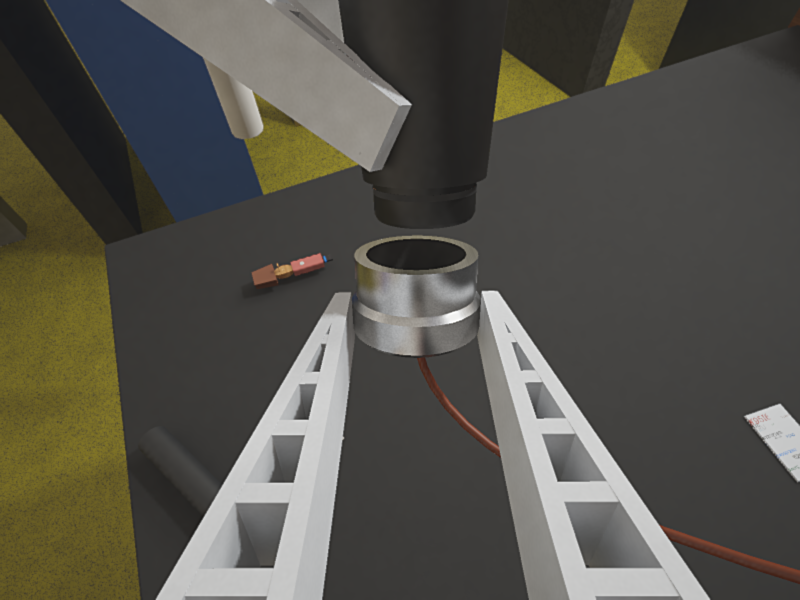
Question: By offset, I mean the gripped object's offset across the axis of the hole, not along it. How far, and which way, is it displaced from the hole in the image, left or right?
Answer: 2 mm right
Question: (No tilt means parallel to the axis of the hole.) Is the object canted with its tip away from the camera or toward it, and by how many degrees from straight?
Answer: Tip away from the camera, 2°
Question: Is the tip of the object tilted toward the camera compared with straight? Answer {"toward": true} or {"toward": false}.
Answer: {"toward": false}
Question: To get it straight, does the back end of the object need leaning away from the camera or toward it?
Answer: Away from the camera
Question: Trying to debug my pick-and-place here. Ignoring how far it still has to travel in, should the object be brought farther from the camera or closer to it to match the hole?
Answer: Closer
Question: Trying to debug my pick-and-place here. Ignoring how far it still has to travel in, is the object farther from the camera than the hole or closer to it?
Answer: Farther
